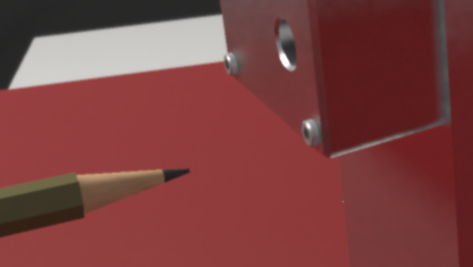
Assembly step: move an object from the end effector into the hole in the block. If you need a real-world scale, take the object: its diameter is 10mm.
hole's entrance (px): [285, 43]
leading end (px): [189, 170]
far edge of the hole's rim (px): [278, 46]
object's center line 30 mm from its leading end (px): [50, 201]
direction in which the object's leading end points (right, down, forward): [0.89, -0.17, 0.42]
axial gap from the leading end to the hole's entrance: 22.8 mm
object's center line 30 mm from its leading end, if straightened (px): [52, 209]
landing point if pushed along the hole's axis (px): [283, 143]

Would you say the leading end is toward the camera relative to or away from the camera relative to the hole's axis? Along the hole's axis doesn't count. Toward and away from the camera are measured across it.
away

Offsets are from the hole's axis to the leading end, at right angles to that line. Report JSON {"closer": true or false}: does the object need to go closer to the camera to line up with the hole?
{"closer": true}

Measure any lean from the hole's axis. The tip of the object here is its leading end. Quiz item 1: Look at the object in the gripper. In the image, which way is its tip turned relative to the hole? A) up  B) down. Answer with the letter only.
B

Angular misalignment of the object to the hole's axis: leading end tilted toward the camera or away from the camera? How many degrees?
0°
